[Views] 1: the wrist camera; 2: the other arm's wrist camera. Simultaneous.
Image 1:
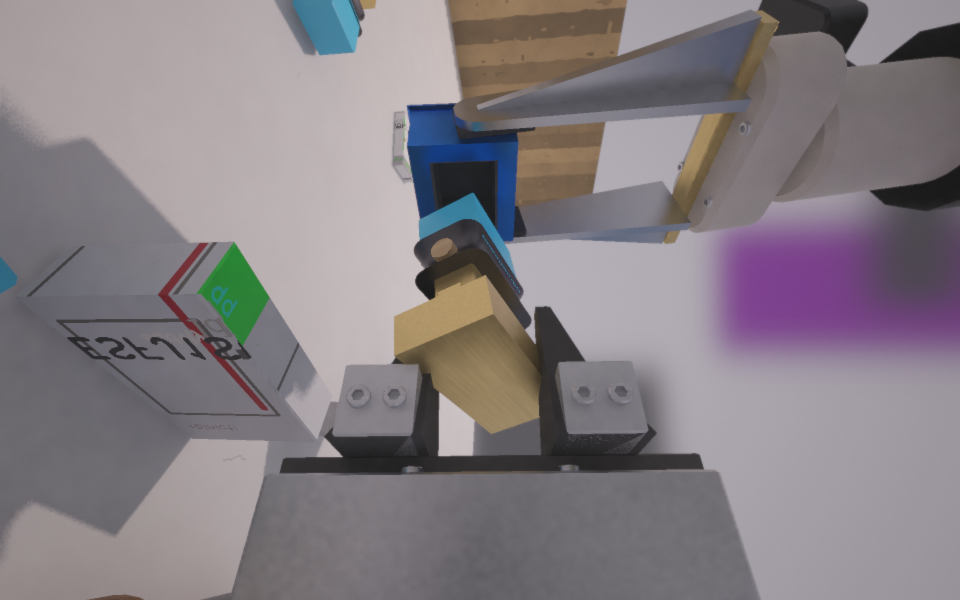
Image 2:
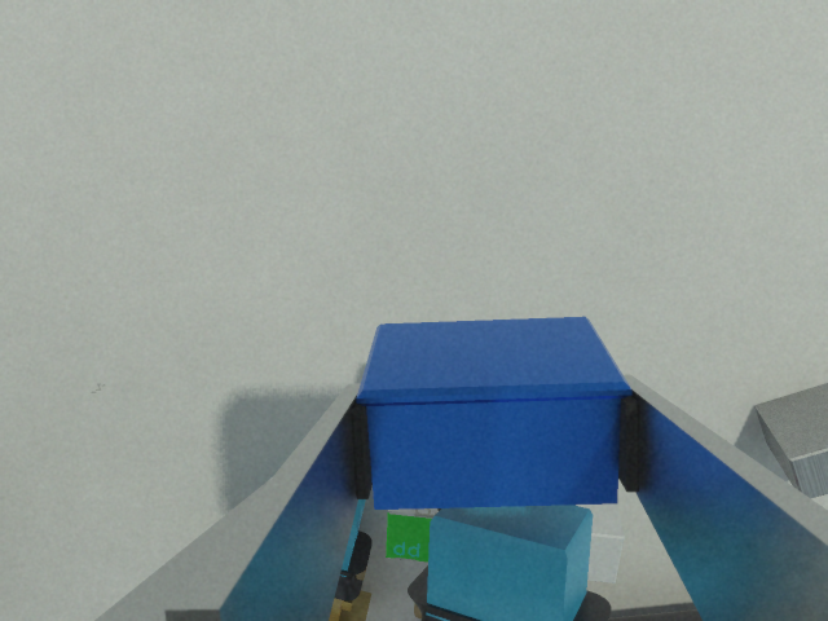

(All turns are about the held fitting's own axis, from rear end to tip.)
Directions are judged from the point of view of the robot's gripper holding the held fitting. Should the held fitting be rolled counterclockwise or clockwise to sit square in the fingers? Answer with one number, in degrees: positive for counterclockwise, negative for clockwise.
-25

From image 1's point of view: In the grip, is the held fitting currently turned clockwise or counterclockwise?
counterclockwise

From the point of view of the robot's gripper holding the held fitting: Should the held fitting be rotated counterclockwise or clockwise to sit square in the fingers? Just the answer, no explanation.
clockwise

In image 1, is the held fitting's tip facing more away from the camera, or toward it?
away

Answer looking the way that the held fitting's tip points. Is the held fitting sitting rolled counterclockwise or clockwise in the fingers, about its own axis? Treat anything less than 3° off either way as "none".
counterclockwise
